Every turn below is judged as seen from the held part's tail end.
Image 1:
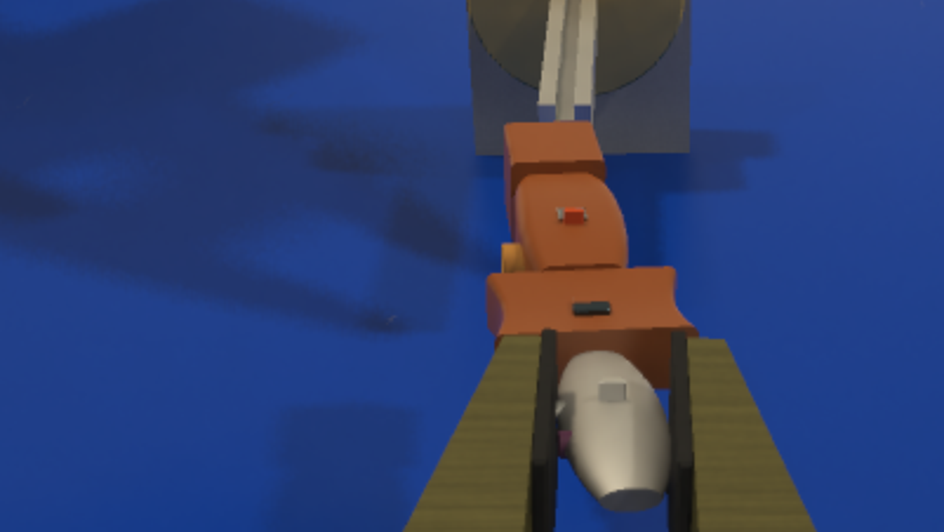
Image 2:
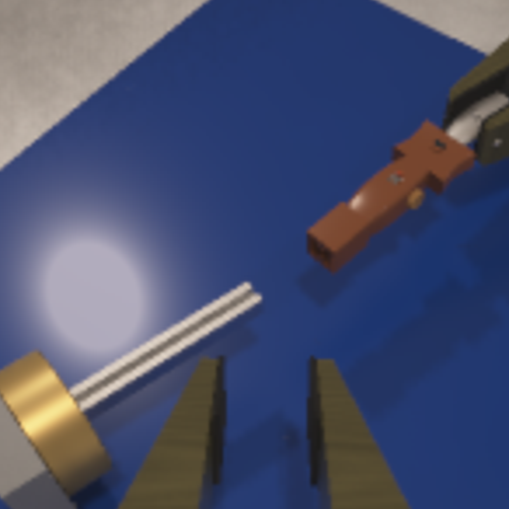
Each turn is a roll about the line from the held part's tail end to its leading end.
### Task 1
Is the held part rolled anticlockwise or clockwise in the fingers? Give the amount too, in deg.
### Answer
0°
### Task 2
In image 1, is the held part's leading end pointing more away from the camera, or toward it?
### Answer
away
